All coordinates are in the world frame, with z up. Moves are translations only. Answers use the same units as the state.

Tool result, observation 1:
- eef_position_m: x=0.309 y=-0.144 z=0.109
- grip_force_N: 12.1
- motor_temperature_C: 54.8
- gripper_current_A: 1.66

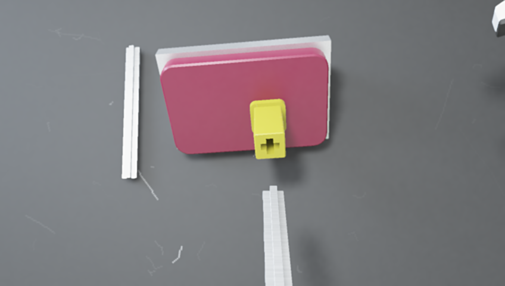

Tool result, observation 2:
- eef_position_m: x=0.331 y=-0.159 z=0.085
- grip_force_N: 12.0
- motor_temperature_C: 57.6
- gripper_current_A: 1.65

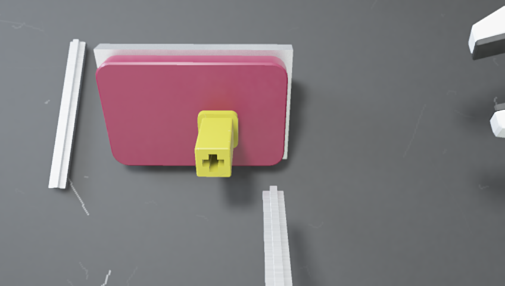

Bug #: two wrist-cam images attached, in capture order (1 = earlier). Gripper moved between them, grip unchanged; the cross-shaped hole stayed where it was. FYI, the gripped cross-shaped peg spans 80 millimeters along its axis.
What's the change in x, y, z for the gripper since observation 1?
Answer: x=0.022 y=-0.015 z=-0.024
